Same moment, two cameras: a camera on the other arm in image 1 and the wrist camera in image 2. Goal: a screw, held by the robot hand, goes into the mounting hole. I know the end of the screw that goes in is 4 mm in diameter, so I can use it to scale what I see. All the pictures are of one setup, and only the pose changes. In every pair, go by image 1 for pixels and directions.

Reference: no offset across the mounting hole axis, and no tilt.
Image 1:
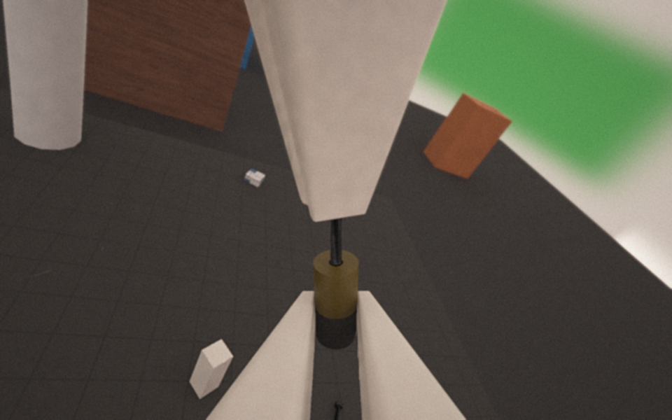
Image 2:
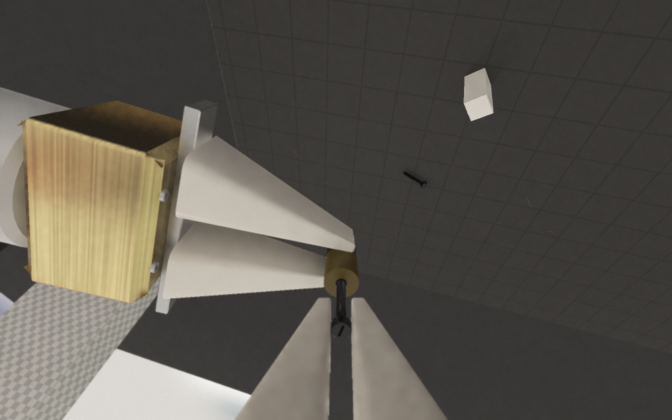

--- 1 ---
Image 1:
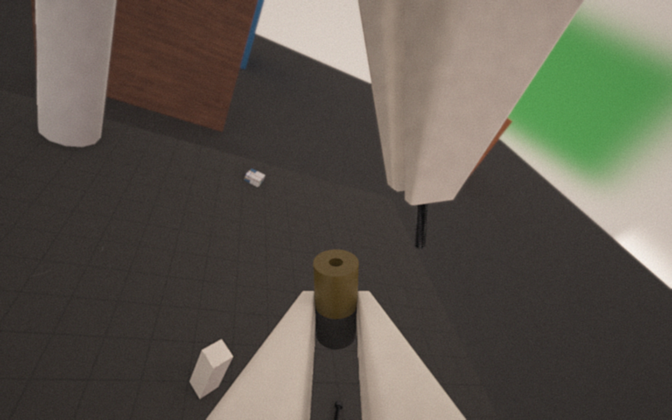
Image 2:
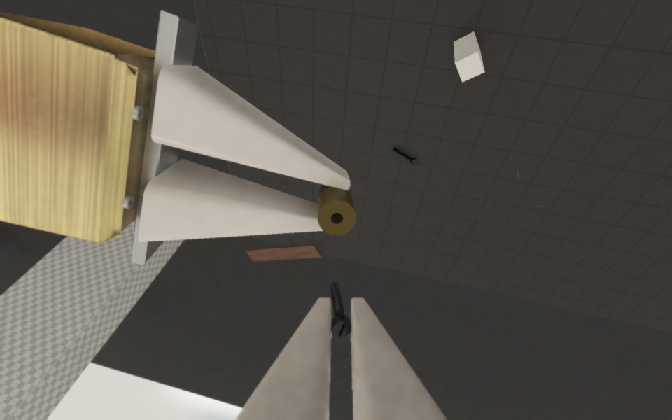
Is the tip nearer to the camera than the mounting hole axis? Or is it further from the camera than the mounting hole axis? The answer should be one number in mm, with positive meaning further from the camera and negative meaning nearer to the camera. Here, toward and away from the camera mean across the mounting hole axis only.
13.7

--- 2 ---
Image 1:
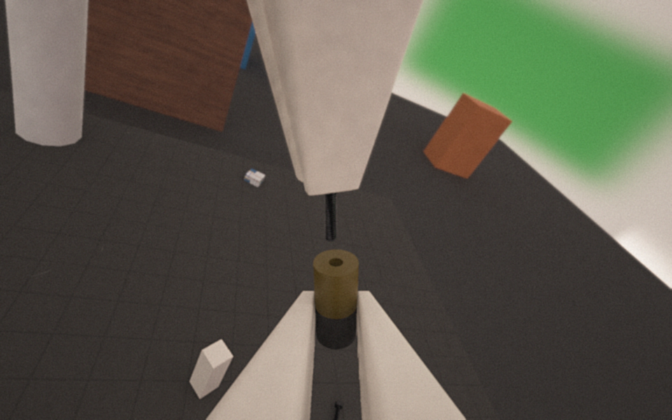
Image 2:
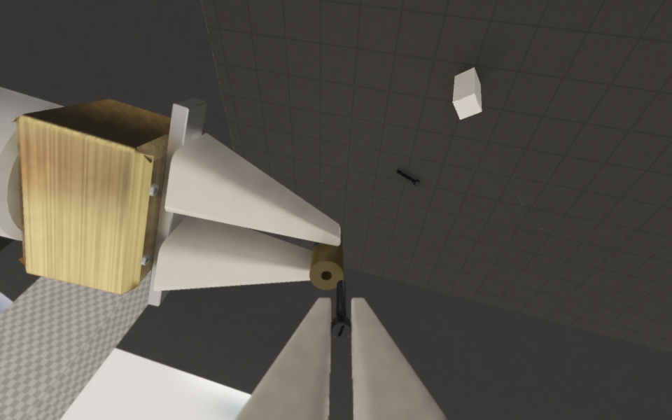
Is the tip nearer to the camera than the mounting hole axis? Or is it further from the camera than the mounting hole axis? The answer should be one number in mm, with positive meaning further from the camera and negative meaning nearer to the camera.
6.4

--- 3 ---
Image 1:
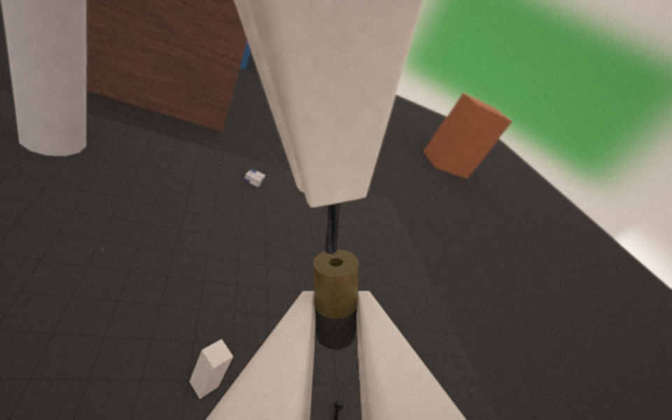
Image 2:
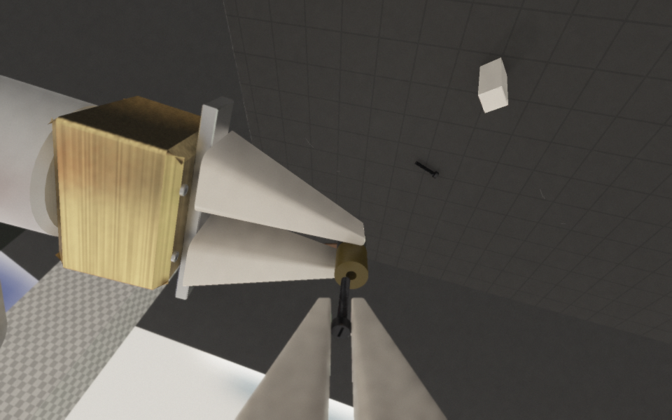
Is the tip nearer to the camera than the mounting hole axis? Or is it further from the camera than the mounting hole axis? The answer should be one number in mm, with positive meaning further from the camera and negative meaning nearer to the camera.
-3.0

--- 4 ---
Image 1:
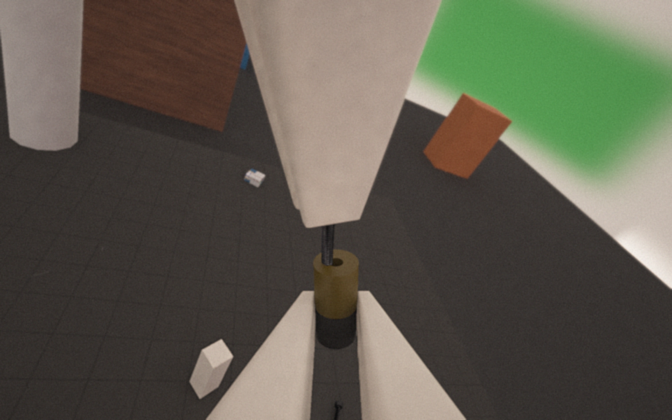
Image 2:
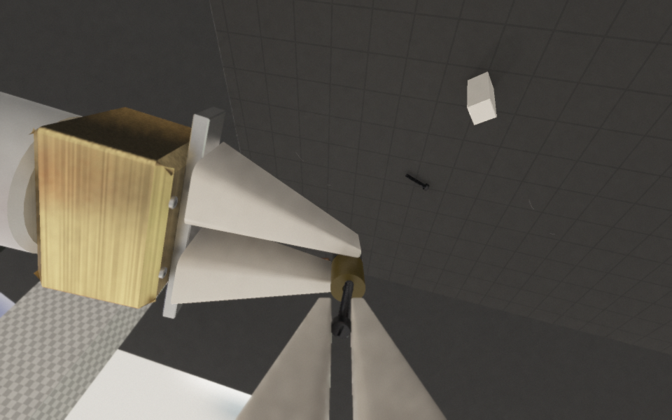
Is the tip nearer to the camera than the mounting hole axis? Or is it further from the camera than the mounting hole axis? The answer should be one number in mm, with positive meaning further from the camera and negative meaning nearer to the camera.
-0.3

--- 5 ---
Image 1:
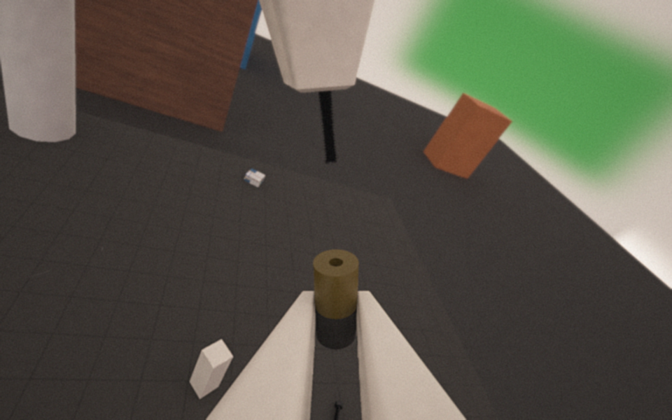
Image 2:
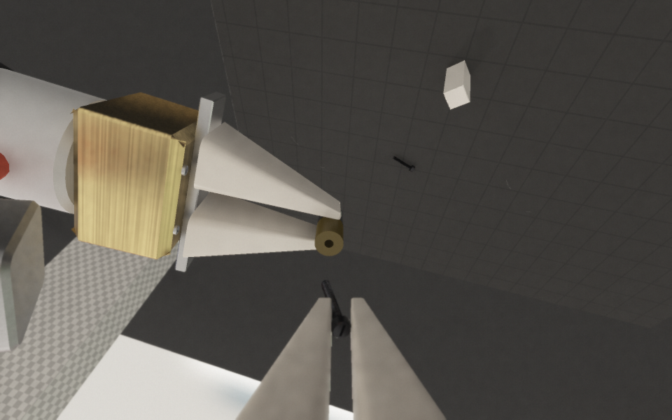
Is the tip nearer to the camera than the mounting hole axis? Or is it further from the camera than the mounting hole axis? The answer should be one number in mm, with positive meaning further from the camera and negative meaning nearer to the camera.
-0.9
